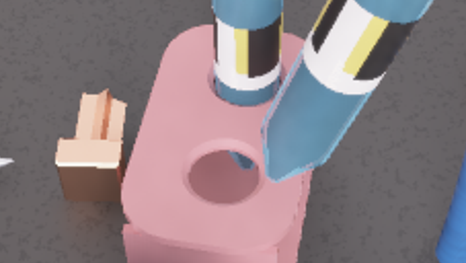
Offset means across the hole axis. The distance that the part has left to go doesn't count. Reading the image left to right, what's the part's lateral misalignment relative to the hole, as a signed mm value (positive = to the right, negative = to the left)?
+15 mm
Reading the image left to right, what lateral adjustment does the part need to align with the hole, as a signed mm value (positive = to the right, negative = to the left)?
-15 mm
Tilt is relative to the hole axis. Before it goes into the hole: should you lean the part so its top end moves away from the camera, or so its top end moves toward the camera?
away
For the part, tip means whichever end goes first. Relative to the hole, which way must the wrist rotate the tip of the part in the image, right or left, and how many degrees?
Right, 18 degrees
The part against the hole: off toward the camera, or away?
toward the camera
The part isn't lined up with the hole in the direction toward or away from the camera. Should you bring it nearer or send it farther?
Farther
